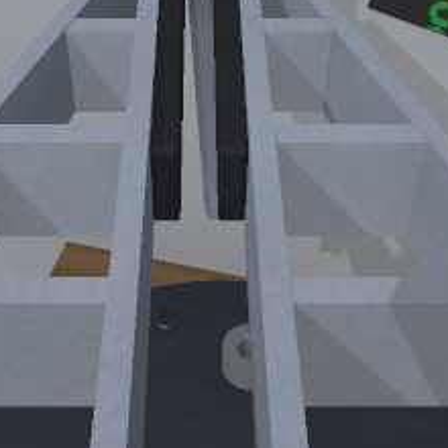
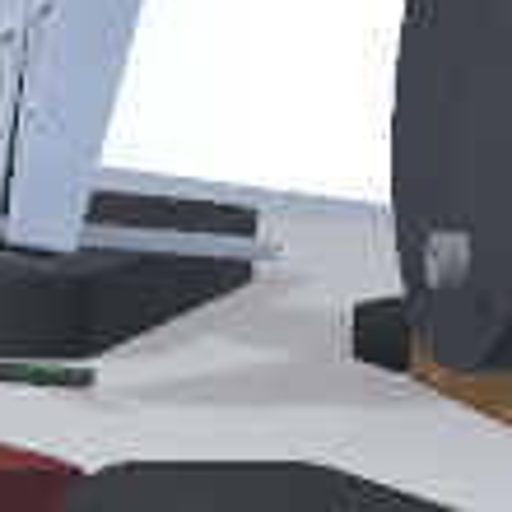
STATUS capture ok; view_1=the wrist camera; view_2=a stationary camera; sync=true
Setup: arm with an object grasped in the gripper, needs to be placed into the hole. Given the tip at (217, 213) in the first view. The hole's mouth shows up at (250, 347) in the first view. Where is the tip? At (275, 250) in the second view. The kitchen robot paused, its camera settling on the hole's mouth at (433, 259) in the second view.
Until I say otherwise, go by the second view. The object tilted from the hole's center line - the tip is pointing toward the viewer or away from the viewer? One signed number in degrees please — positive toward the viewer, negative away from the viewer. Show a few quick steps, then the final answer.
If it were straight, the object would be seen about 75° from end-on
It's seen about 70° from end-on
Its rear end leans 75 - 70 = 5° toward the viewer, so its tip points away from the viewer
Final answer: -5
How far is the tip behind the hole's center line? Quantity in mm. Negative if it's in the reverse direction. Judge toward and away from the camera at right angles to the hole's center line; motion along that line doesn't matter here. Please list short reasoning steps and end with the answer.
The second view: tip at (275, 250), hole at (433, 259)
The first view: tip at (217, 213), hole at (250, 347)
Let g be the gap along the axis, d the offset away from the second view's camera, and s the offset downward in the second view
s ≈ 0.1 mm
In the second view it looks 23.3 mm out along the axis: 0.95 g + 0.3 d = 23.3
In the first view it looks -6.1 mm across the axis (right is positive): 1.0 d + 0.01 s = -6.1
Solving: g = 26.5 mm, d = -6.1 mm
Final answer: -6.1
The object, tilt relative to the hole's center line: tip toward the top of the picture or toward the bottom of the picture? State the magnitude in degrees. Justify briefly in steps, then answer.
Tip at (275, 250)
20 mm back along its center line: (146, 240)
If it were straight, that would be at (142, 242)
The difference has a component of 2.6 px toward the top of the picture
At about 6.93 px/mm, that's 2.6 / 6.93 = 0.4 mm
Its rear end leans asin(0.4 / 20) = 1° that way, so its tip points toward the bottom of the picture
Final answer: Down, 1 degree
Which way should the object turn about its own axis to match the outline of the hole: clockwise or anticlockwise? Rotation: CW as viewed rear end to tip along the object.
Clockwise
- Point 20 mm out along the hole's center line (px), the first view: (258, 252)
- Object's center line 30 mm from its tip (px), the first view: (204, 27)
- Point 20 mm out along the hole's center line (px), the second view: (305, 251)
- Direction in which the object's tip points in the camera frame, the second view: [0.94, 0.03, 0.35]
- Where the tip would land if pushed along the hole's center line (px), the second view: (445, 261)
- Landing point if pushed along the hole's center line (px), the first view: (210, 341)
